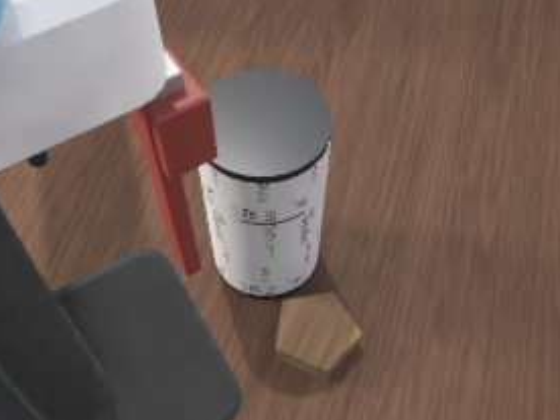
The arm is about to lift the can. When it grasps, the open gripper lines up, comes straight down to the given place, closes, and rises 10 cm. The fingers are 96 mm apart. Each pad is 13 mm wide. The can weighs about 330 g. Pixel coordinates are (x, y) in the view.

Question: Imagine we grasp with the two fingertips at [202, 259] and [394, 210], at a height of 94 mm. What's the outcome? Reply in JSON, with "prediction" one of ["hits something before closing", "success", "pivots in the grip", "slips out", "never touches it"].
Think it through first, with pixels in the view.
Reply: Way in: clear.
Between the pads: nothing. They close 9 mm to the side of it.
Answer: {"prediction": "never touches it"}
